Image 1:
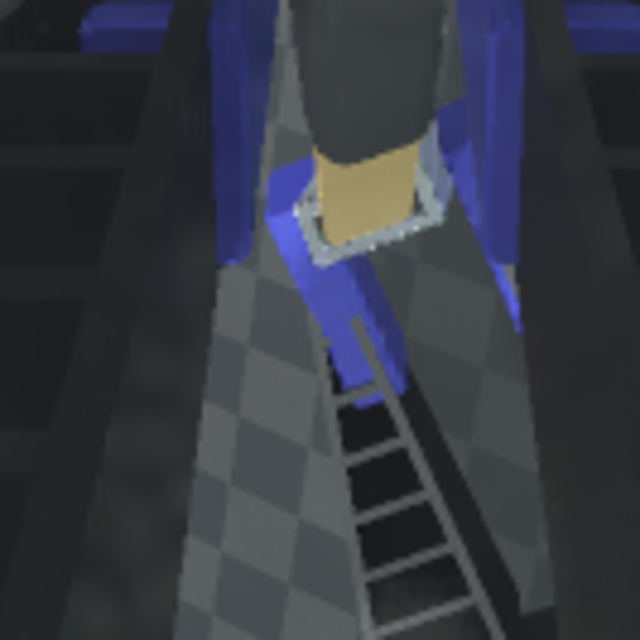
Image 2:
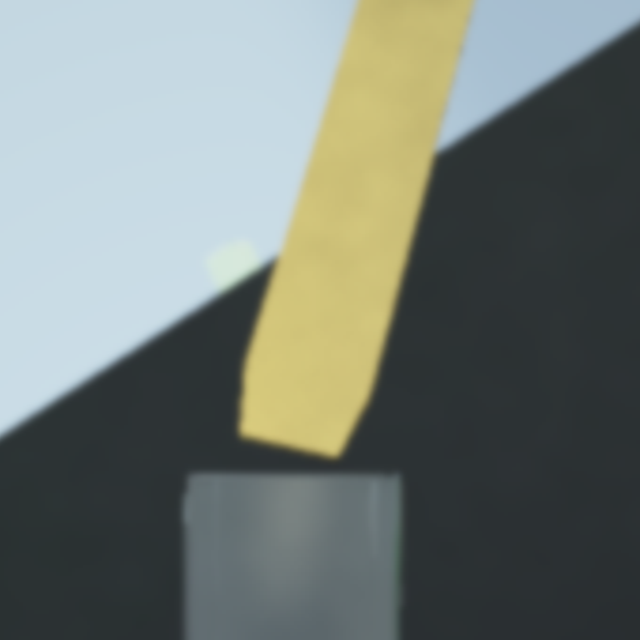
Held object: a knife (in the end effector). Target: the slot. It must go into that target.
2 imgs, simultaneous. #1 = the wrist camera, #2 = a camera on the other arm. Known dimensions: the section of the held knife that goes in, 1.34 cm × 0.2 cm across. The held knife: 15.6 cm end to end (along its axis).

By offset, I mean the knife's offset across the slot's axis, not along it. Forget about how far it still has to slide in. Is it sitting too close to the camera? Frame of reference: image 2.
Yes
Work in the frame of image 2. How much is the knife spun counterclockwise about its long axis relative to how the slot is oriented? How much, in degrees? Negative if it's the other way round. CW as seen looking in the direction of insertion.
-1.0
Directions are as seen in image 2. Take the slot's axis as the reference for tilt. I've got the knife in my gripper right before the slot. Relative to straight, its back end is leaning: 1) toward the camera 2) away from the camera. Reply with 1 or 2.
2
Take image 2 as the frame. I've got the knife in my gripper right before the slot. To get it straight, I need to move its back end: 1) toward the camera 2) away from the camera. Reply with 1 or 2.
1
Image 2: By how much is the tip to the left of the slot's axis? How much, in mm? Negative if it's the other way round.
1
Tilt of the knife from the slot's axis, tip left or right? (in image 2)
left
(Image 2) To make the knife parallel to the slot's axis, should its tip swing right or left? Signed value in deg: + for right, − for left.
13.7
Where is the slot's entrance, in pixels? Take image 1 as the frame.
(368, 214)
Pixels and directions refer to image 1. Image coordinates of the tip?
(367, 231)
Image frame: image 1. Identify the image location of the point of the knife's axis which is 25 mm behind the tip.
(367, 197)
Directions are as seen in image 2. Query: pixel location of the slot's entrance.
(294, 480)
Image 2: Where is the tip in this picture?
(289, 447)
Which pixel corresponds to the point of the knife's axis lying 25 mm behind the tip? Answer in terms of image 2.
(344, 254)
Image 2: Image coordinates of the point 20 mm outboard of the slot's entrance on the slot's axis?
(295, 290)
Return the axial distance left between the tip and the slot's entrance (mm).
3 mm
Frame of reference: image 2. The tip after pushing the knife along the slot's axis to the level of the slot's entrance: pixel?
(288, 478)
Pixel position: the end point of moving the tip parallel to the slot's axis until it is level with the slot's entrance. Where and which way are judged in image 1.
(369, 226)
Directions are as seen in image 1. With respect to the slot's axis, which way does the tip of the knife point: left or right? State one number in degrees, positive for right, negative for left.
-5.2
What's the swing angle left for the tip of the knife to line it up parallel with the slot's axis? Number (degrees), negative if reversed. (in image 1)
-5.2
